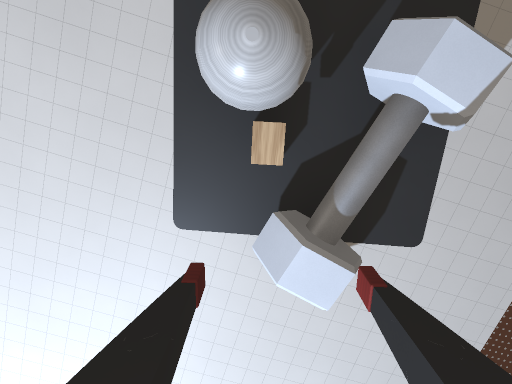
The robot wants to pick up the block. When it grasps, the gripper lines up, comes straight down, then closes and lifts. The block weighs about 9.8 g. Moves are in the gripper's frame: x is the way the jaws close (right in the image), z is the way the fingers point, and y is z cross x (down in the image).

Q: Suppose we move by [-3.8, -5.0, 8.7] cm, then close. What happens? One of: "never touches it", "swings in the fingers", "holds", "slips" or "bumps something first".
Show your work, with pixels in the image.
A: Open fingertips: [173, 146] and [270, 147]
Their height above the table: 1.4 cm
Way in: a finger hits the block at [279, 141].
Answer: bumps something first

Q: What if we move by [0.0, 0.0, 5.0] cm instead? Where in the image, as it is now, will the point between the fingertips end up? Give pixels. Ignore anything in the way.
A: [275, 233]

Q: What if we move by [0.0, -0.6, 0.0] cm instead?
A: [281, 264]
